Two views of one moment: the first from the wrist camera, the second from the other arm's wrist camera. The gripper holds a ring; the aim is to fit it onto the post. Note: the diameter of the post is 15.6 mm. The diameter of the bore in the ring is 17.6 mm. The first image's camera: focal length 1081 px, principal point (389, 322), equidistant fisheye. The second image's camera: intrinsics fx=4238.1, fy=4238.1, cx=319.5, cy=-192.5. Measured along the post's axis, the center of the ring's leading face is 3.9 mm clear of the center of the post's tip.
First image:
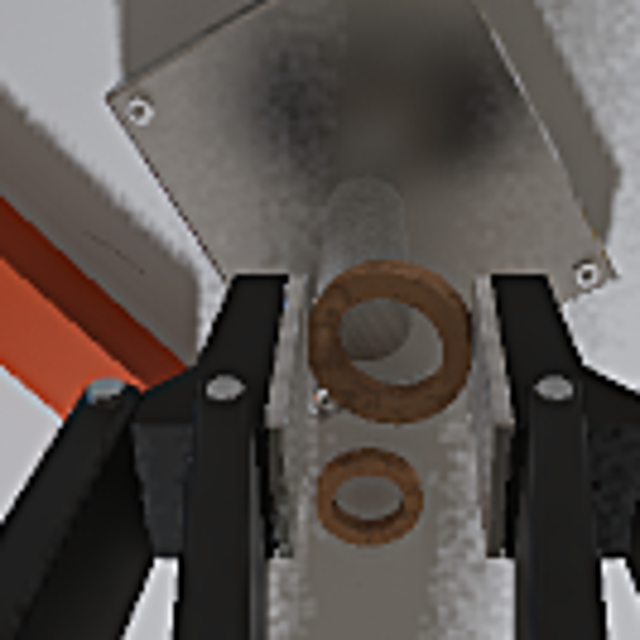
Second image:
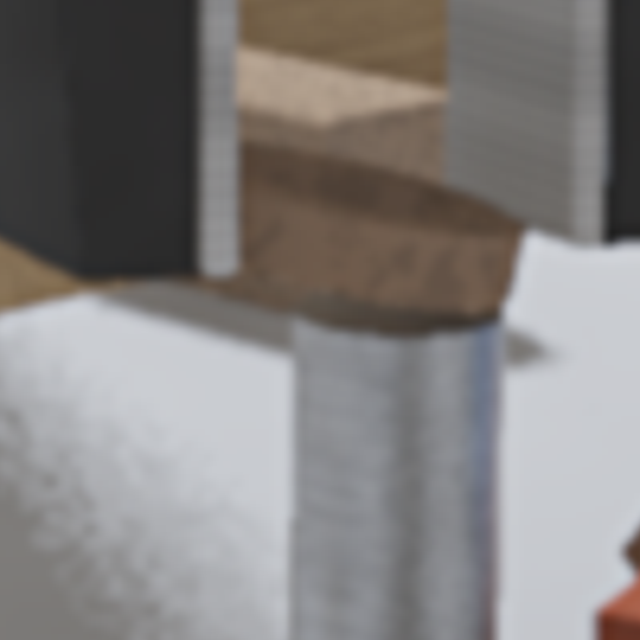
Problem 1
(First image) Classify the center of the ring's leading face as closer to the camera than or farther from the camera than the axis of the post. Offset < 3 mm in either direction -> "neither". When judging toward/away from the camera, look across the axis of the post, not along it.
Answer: neither
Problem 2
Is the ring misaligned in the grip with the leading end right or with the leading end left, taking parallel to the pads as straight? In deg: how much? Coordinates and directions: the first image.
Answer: Hard to tell from this view: probably between 5° right and 37° right. A closer look or another angle would help.
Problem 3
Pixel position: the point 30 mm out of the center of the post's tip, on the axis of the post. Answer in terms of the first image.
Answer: (362, 419)
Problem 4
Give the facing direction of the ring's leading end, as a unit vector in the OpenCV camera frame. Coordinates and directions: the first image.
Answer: [0.20, -0.43, 0.88]
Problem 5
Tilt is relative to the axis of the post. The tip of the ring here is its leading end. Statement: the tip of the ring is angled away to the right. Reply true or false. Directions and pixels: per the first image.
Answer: true
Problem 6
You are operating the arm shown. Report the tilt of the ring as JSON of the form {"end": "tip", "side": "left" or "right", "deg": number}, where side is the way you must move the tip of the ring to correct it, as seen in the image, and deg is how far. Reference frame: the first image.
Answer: {"end": "tip", "side": "left", "deg": 13}
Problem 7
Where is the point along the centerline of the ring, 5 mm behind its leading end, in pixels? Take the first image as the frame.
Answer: (387, 349)
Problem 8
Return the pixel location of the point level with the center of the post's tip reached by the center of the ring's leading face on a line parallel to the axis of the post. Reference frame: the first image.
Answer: (393, 324)
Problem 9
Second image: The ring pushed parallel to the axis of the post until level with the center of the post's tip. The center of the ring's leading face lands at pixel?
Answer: (334, 313)
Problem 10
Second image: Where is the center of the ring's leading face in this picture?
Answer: (334, 260)
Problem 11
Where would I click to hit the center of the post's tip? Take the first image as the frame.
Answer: (363, 319)
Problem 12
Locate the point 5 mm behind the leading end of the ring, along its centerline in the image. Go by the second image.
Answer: (350, 193)
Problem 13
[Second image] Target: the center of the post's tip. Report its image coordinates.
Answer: (399, 310)
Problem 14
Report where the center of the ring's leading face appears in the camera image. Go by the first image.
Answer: (393, 335)
